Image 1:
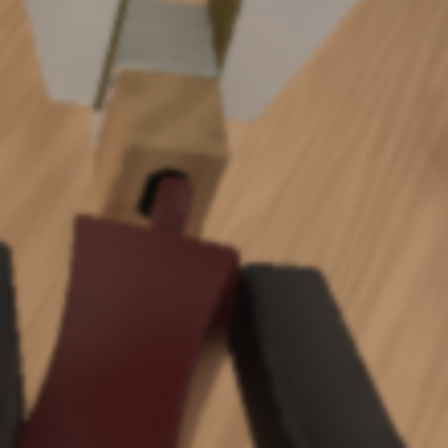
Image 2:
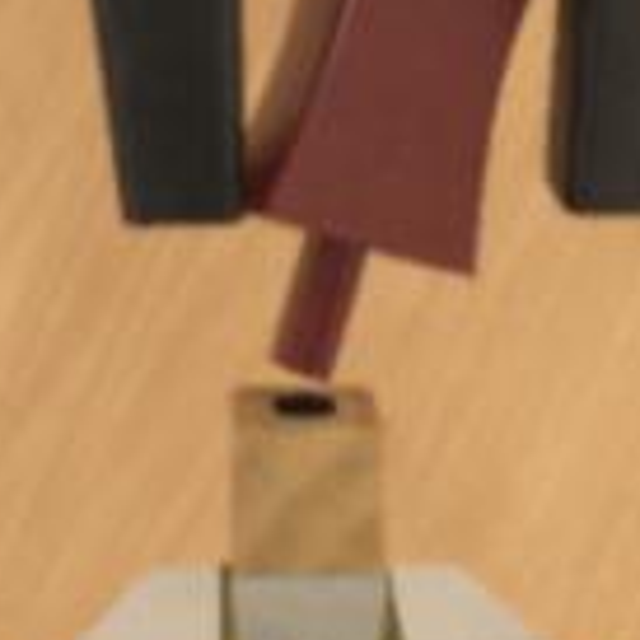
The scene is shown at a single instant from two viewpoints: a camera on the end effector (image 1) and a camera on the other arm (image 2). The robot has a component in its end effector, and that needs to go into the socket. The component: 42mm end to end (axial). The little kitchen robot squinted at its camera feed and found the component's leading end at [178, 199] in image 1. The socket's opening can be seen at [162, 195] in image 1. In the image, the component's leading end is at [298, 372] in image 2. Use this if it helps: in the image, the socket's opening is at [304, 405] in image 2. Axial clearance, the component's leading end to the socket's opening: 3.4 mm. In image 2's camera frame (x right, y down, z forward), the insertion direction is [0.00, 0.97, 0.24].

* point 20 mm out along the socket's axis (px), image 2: [305, 148]
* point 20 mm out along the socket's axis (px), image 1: [179, 347]
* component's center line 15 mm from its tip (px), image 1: [146, 313]
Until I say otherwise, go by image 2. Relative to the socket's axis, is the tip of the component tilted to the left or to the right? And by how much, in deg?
16° left
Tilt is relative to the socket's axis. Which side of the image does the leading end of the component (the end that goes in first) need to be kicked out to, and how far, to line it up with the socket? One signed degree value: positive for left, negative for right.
-16°
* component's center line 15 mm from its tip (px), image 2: [353, 181]
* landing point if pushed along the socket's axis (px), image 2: [298, 415]
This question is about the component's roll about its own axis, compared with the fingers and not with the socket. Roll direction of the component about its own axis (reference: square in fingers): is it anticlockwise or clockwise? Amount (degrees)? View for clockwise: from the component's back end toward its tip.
13° anticlockwise
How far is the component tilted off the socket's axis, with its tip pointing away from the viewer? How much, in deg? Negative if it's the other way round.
-8
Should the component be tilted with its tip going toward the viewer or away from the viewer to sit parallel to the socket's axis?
away
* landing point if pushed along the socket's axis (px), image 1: [175, 175]
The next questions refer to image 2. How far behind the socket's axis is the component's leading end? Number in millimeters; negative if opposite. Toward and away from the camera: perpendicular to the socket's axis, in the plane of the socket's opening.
-3.6
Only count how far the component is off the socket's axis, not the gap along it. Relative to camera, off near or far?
Near
